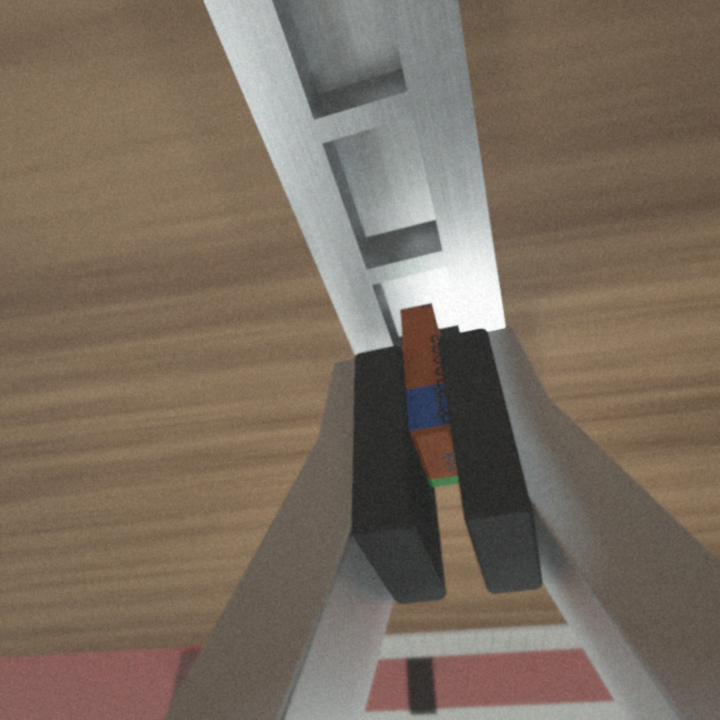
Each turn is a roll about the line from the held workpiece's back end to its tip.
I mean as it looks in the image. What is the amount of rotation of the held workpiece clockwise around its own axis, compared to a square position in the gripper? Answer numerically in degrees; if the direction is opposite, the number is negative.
0.0

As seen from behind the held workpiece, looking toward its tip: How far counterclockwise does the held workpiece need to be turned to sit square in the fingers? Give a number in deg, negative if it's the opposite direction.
0.0

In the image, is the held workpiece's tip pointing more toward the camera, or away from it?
away
